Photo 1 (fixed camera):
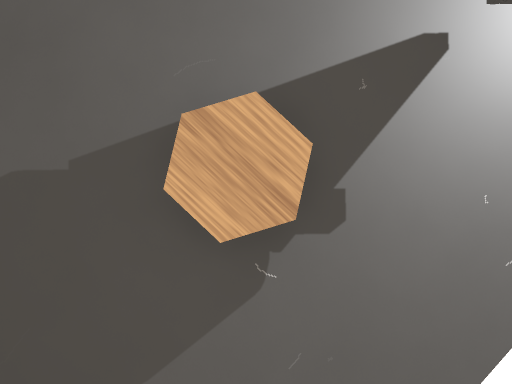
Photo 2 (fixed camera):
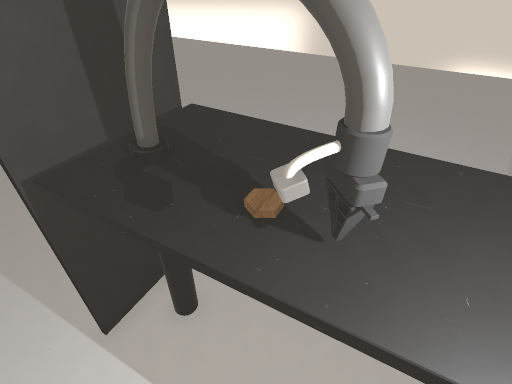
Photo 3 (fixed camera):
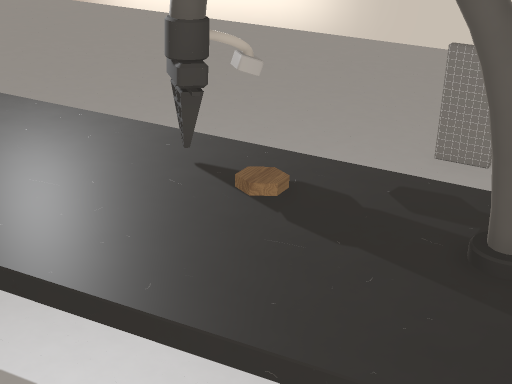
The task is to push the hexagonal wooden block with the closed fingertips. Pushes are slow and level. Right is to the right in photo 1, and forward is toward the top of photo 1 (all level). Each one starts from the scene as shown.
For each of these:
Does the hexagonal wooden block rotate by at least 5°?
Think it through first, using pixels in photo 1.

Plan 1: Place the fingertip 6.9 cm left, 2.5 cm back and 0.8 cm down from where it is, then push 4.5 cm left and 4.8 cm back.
Center of mass: (239, 168)
Path: (350, 52) to (259, 149)
Looking along the push, its line passes 0.1 cm left of the center of mass.
That leaves almost no lever to turn it.
Answer: No

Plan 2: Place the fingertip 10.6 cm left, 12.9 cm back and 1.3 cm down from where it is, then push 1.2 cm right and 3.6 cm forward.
Center of mass: (239, 168)
Path: (275, 266) to (299, 193)
Looking along the push, its line passes 3.2 cm right of the center of mass.
Pushing on the right turns it counterclockwise.
Answer: Yes

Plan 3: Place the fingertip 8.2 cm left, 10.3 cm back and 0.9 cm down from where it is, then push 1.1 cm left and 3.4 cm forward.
Center of mass: (239, 168)
Path: (325, 211) to (303, 141)
Looking along the push, its line passes 3.4 cm right of the center of mass.
Pushing on the right turns it counterclockwise.
Answer: Yes

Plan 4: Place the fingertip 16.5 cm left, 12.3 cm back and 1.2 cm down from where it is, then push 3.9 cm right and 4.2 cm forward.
Center of mass: (239, 168)
Path: (154, 254) to (234, 169)
Looking along the push, its line passes 0.1 cm left of the center of mass.
That leaves almost no lever to turn it.
Answer: No
